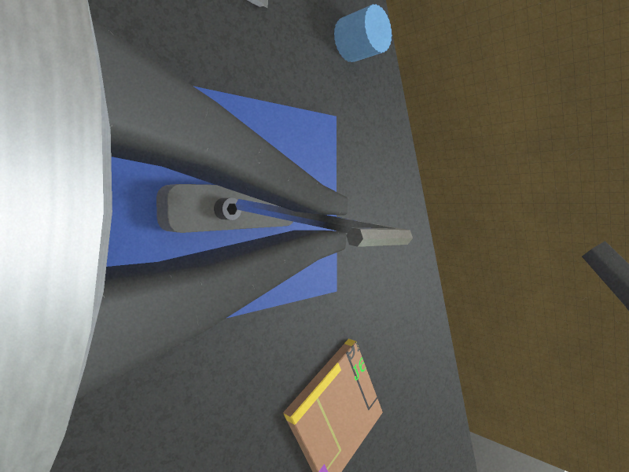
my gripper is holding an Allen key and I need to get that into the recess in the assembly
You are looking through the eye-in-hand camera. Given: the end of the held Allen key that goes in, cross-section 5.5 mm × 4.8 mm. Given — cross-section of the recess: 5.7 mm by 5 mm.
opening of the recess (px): [232, 208]
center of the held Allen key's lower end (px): [239, 204]
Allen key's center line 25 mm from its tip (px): [280, 212]
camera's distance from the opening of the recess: 19.4 cm
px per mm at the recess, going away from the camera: 1.8
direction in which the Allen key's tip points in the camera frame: [-0.77, -0.16, 0.61]
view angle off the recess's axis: 33 deg
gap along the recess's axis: 11.8 mm
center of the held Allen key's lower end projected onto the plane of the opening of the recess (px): [225, 204]
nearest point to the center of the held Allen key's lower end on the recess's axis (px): [246, 209]
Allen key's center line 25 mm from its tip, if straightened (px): [275, 204]

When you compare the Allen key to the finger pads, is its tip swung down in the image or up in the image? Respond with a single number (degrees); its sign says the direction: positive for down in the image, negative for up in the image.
-7

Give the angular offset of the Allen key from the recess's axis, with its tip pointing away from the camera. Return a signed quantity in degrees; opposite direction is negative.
-6

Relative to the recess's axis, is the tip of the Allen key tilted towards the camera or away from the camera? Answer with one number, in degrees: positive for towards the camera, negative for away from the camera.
6

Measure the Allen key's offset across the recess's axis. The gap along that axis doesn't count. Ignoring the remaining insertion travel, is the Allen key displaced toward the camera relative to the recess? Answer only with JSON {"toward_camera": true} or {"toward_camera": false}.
{"toward_camera": true}

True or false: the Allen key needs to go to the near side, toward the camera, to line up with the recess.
False
